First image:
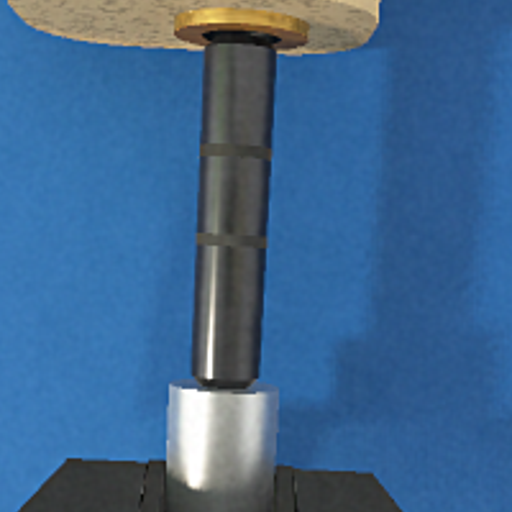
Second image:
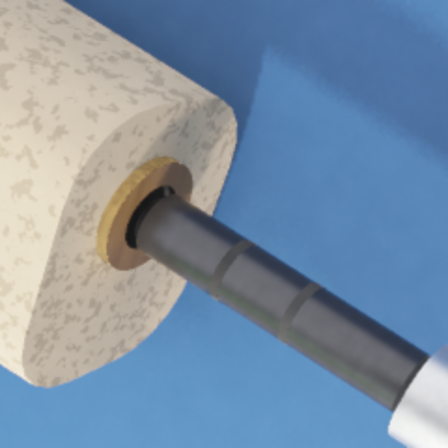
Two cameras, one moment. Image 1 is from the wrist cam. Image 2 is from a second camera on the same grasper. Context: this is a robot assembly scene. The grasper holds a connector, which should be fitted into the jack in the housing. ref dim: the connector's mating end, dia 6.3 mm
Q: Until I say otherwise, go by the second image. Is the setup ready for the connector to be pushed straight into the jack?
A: Yes. It's lined up and straight, so guide it straight in.
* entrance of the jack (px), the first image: [241, 37]
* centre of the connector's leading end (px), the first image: [241, 39]
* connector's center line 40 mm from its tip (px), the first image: [219, 492]
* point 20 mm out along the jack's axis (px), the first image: [231, 273]
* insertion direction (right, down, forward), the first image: [0.05, -0.98, -0.18]
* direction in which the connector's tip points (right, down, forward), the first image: [0.05, -0.98, -0.18]
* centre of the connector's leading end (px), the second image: [152, 218]
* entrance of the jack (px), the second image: [150, 217]
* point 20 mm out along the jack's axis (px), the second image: [328, 329]
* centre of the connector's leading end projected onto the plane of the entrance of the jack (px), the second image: [150, 217]
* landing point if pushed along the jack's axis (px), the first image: [241, 37]
